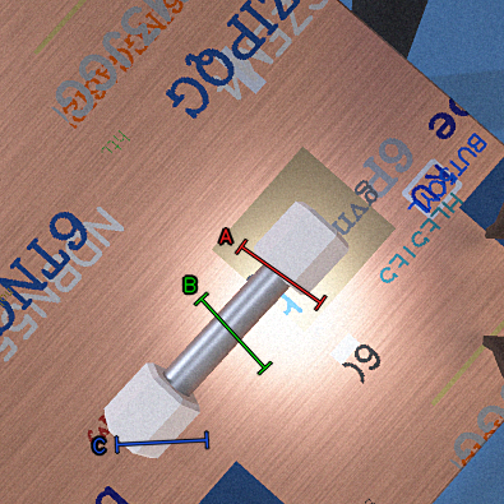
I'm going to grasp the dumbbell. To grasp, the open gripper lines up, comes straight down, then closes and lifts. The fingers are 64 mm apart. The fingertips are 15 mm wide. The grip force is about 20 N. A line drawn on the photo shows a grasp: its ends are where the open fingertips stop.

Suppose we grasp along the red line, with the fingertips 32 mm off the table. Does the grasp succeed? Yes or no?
No
